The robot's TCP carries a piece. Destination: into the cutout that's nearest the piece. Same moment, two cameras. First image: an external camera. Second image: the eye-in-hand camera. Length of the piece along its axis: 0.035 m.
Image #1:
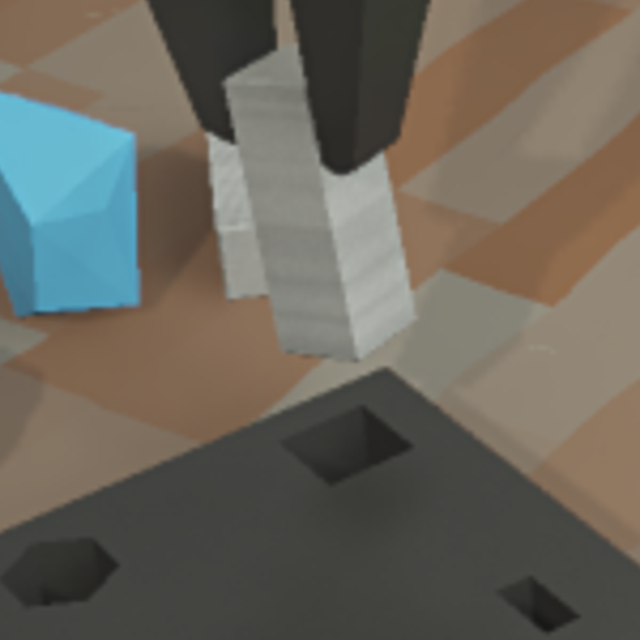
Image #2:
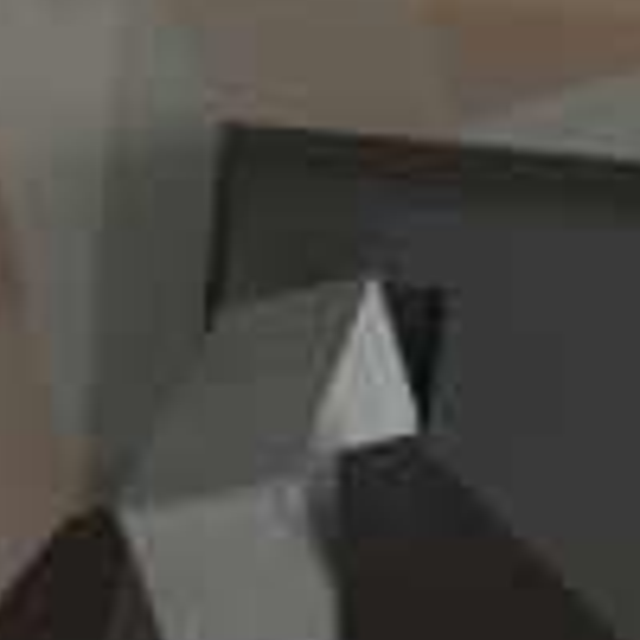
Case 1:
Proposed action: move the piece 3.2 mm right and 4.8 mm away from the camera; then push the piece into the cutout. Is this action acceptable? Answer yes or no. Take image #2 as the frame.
No. Tilt the piece's rear end 10 degrees right and 2 degrees away from the camera, pivoting on its tip. Twist it 23 degrees clockwise, as seen from its rear end. Then make that move, and push it straight in.

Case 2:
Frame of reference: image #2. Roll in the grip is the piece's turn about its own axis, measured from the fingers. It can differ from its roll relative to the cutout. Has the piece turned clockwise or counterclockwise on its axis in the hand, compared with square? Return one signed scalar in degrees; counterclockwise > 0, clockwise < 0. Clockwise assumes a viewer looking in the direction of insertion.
1
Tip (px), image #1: [349, 338]
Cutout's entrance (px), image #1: [346, 444]
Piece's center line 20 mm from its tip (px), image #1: [318, 185]
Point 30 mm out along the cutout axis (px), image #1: [321, 229]
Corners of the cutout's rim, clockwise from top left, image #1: [277, 441], [362, 404], [415, 447], [329, 486]
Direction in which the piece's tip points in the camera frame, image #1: [0.15, 0.94, 0.32]
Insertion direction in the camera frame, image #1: [0.05, 0.89, 0.45]
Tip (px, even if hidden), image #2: [321, 358]
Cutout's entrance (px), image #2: [363, 352]
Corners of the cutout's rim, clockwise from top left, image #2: [295, 276], [447, 290], [428, 426], [280, 414]
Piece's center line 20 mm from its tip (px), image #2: [274, 474]
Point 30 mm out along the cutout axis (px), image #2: [380, 532]
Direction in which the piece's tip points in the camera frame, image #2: [0.18, -0.37, 0.91]
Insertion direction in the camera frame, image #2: [0.00, -0.39, 0.92]
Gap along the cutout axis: 11.3 mm
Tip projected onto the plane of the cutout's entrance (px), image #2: [318, 300]
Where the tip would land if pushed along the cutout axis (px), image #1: [358, 417]
